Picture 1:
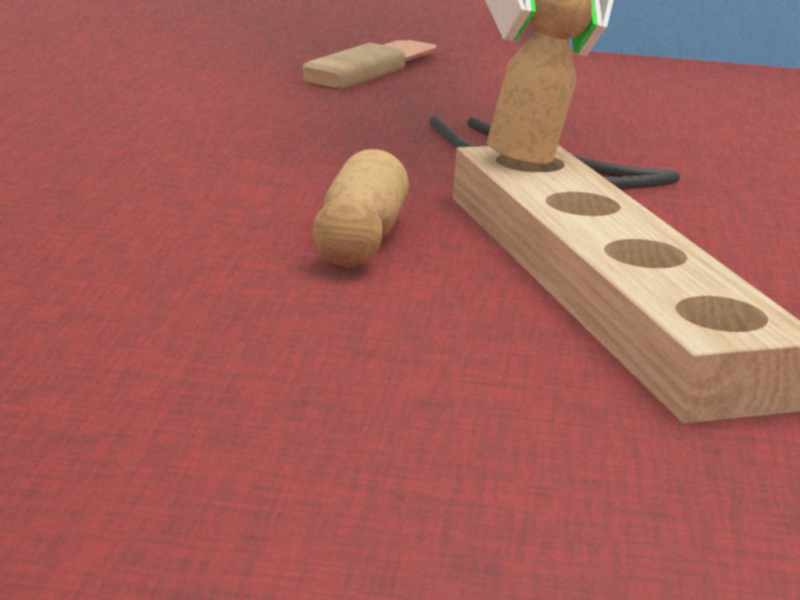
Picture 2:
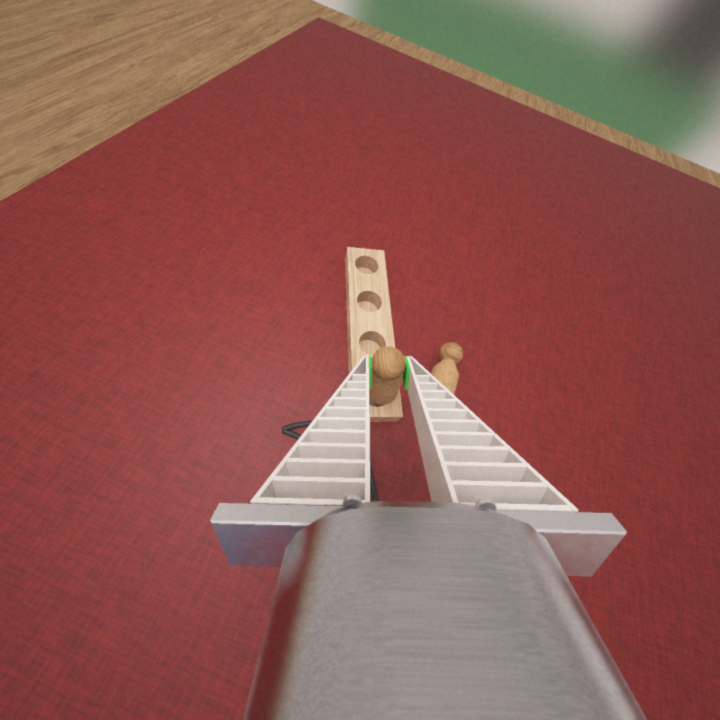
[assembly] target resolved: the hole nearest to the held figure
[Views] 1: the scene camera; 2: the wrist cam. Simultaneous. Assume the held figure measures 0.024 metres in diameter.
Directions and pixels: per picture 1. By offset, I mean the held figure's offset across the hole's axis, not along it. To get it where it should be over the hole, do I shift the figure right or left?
right

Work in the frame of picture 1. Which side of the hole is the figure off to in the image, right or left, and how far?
Left, 4 mm

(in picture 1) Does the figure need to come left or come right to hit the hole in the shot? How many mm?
Right, 4 mm

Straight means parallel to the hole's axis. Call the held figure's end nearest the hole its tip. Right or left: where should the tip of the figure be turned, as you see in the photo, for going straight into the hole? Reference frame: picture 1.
right

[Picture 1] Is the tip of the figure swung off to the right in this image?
No.

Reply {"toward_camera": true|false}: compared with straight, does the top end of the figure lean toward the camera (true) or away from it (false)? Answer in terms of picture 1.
{"toward_camera": false}

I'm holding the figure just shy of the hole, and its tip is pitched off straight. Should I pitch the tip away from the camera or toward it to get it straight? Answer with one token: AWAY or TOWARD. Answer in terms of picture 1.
AWAY

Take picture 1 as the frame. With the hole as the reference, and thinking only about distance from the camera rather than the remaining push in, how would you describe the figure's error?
Closer to the camera than the target

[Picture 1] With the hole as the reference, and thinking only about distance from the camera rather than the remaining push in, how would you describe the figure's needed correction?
Further from the camera

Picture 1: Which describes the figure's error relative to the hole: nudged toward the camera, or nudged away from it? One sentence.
It's nudged toward the camera.
